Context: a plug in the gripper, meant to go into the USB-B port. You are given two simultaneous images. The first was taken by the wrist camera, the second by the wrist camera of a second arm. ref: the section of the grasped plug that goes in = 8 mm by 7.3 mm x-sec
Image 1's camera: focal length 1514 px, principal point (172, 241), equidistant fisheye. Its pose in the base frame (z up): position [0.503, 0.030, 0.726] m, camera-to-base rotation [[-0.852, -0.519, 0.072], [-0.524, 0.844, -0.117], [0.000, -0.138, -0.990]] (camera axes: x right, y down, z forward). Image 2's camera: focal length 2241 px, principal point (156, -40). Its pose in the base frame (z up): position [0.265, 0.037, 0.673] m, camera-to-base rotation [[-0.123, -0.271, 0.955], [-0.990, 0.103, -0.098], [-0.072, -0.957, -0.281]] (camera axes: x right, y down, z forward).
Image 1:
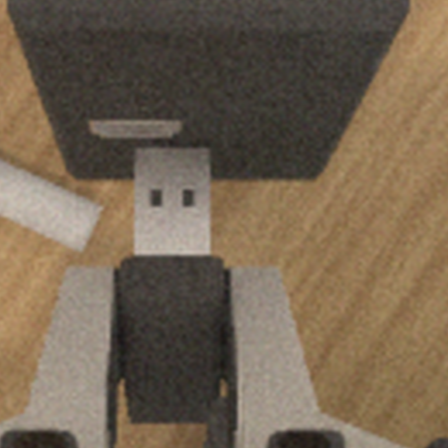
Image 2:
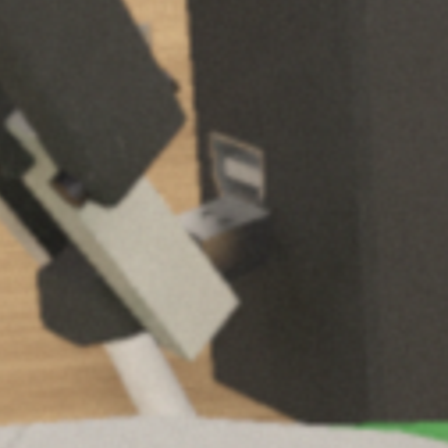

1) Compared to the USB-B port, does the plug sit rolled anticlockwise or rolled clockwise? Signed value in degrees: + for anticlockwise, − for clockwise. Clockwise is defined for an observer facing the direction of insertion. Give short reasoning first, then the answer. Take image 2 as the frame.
Across its leading end, its midline runs from (250, 203) to (254, 258)
Matched to the USB-B port, that would run from (250, 203) to (254, 258)
So it's rolled about 0°
Answer: 0
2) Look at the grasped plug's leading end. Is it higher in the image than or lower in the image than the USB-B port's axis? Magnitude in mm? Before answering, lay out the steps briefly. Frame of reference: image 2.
Leading end at (252, 230), USB-B port at (237, 174)
Gap along the axis ≈ 1.4 mm
Pushed straight in, it lands at (261, 227)
Its miss has a component of 57.6 px toward the bottom of the picture
Scale that way ≈ 8.11 px/mm
Offset = 57.6 / 8.11 = 7.1 mm
Answer: 7.1 mm lower
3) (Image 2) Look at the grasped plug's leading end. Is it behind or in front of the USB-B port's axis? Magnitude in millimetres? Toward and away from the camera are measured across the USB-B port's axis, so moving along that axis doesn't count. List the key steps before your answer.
Image 2: leading end at (252, 230), USB-B port at (237, 174)
Image 1: leading end at (172, 153), USB-B port at (135, 129)
Let g be the gap along the axis, d the offset away from image 2's camera, and s the offset downward in image 2
s ≈ 7.1 mm
In image 2 it looks 0.7 mm out along the axis: 0.81 g + 0.59 d - 0.01 s = 0.7
In image 1 it looks 4.1 mm across the axis (right is positive): -0.87 d + 0.5 s = 4.1
Solving: g = 1.4 mm, d = -0.6 mm
Answer: 0.6 mm in front
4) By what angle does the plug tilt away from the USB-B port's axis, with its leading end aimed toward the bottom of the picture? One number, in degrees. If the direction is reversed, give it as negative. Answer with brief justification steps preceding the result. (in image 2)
Leading end at (252, 230)
20 mm back along its center line: (125, 281)
If it were straight, that would be at (125, 281)
The difference has a component of 0.0 px toward the bottom of the picture
At about 8.53 px/mm, that's 0.0 / 8.53 = 0.0 mm
Its rear end leans asin(0.0 / 20) = 0° that way
Answer: 0
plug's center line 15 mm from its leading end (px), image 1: (172, 288)
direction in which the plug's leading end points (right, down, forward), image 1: [0.00, -0.99, 0.14]
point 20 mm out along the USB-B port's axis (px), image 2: (111, 222)
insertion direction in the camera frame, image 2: [0.78, -0.23, 0.58]
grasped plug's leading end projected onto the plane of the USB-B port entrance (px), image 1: (172, 140)
